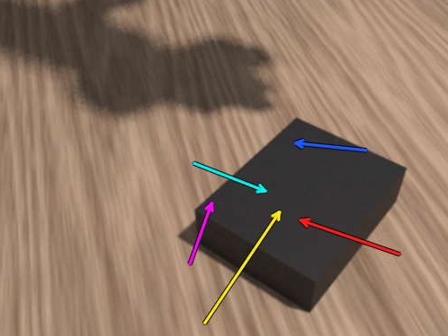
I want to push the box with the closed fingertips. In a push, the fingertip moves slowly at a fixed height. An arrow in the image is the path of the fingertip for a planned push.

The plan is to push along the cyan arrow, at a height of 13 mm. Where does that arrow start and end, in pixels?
From [194, 163] to [265, 191]

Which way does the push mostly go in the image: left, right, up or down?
right

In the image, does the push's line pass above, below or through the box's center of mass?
Through it

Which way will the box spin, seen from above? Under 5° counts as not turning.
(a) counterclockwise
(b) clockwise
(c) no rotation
c
